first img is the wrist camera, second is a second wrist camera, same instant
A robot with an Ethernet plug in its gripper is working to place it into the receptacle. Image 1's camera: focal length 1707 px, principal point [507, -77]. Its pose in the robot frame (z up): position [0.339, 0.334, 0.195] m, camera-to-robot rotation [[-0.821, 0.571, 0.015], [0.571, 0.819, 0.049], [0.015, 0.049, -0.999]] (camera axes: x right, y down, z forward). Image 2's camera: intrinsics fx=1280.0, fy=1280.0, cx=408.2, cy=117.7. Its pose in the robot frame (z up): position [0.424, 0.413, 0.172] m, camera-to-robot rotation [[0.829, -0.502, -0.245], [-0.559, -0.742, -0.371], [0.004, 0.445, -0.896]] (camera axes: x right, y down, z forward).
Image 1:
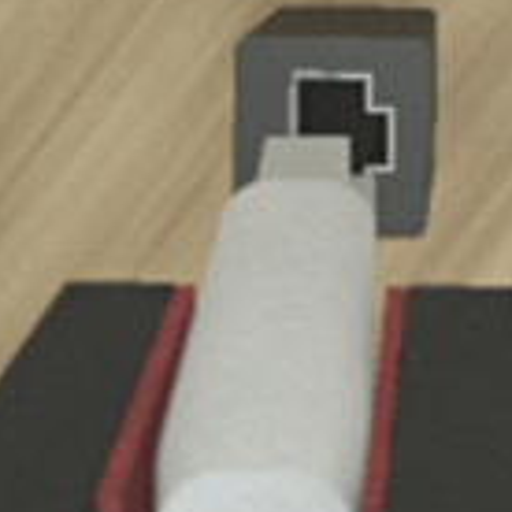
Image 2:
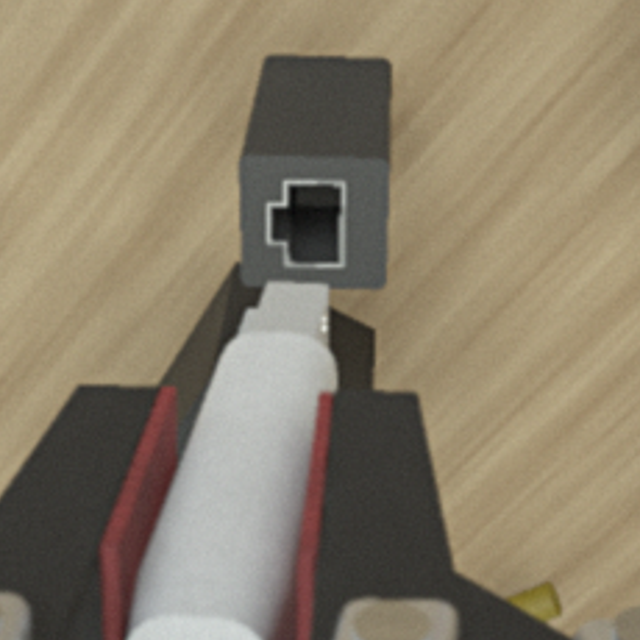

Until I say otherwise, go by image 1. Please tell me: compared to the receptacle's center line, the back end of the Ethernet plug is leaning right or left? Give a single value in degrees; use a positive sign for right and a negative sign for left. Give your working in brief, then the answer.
Leading end at [308, 203]
30 mm back along its center line: [285, 368]
If it were straight, that would be at [261, 301]
The difference has a component of 23.5 px right
At about 15.4 px/mm, that's 23.5 / 15.4 = 1.5 mm
Its back end leans asin(1.5 / 30) = 3° that way, so its leading end points left
=> 3
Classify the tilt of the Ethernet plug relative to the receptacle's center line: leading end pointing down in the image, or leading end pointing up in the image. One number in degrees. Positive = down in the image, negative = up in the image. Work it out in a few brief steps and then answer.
Leading end at [308, 203]
30 mm back along its center line: [285, 368]
If it were straight, that would be at [261, 301]
The difference has a component of 68.6 px down in the image
At about 15.17 px/mm, that's 68.6 / 15.17 = 4.5 mm
Its back end leans asin(4.5 / 30) = 9° that way, so its leading end points up in the image
=> -9
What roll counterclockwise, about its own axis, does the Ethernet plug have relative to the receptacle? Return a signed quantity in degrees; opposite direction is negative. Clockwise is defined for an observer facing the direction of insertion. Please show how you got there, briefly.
Across its leading end, its midline runs from [254, 203] to [361, 203]
Matched to the receptacle, that would run from [254, 203] to [361, 203]
So it's rolled about 0°
=> 0
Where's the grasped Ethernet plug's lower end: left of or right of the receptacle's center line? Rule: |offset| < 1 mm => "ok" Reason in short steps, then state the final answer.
Leading end at [308, 203], receptacle at [330, 138]
Gap along the axis ≈ 24.4 mm
Pushed straight in, it lands at [333, 149]
Its miss has a component of 2.6 px right
Scale that way ≈ 10.36 px/mm
Offset = 2.6 / 10.36 = 0.3 mm
=> ok
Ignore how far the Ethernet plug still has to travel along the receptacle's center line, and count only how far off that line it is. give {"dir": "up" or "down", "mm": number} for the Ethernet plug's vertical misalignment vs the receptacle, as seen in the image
{"dir": "down", "mm": 1.1}
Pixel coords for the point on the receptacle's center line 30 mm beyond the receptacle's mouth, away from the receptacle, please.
[297, 204]
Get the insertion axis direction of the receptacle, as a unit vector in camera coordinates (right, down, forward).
[-0.02, -0.05, 1.00]
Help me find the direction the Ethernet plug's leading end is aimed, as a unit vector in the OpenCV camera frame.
[-0.07, -0.20, 0.98]
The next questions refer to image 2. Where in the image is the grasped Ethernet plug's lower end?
[298, 330]
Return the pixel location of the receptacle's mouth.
[314, 224]
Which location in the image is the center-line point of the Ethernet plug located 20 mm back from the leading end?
[271, 427]
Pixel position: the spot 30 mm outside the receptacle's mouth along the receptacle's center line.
[296, 370]
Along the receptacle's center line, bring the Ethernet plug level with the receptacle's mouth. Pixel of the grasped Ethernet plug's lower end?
[312, 216]
